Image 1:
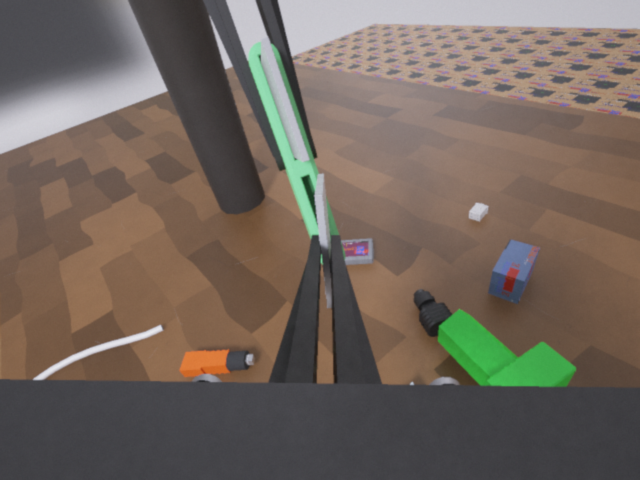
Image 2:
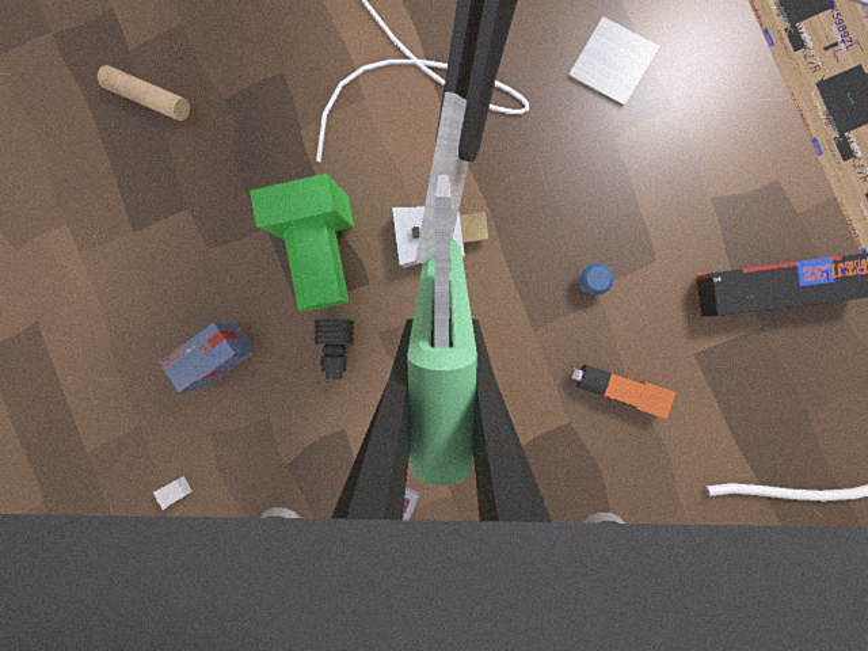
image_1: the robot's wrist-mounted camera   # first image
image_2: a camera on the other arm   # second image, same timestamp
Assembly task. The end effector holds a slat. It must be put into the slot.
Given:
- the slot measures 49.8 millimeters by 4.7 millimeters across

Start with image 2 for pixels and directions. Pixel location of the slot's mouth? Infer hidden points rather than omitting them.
(442, 253)
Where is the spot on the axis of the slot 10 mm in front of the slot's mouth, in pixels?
(442, 226)
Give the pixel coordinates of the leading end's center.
(436, 249)
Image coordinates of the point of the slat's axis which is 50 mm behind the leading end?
(464, 102)
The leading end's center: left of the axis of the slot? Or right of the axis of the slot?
left
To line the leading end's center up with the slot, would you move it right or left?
right
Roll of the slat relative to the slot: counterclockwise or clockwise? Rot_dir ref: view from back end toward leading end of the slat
clockwise
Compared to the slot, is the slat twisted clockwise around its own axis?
yes
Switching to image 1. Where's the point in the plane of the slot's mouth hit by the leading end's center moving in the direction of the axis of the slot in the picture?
(325, 218)
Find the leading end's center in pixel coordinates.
(325, 219)
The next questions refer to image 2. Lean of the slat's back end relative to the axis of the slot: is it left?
no
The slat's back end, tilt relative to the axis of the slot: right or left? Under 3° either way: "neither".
right
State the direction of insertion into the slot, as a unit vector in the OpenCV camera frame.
[0.00, 0.93, 0.37]
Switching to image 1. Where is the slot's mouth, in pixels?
(320, 220)
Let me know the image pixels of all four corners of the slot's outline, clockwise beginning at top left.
(301, 177), (309, 174), (338, 259), (330, 262)
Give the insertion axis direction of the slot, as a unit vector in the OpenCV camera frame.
[-0.16, -0.28, 0.95]
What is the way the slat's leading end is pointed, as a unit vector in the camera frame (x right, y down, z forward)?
[0.02, -0.34, 0.94]
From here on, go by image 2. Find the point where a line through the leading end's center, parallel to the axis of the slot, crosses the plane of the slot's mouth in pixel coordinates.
(436, 253)
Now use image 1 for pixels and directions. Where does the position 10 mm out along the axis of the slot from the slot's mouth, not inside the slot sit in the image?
(323, 224)
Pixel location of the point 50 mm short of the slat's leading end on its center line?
(325, 254)
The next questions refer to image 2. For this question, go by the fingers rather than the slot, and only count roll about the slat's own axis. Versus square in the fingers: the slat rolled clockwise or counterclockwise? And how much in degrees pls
counterclockwise, 6°
